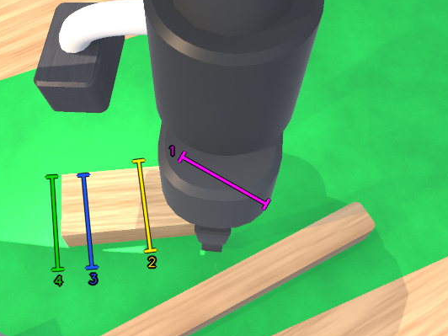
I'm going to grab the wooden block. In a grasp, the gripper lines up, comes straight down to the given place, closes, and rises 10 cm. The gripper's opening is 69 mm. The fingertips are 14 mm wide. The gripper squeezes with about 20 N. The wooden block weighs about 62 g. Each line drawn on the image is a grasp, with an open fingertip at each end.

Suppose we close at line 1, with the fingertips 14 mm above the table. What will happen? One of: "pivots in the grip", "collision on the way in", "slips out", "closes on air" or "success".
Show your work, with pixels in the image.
Open fingertips: (182, 156) and (266, 204)
Way in: clear.
The fingers overlap it by 8 mm from their tips.
They meet a corner or a slope.
That's too steep for friction to hold.
Answer: slips out
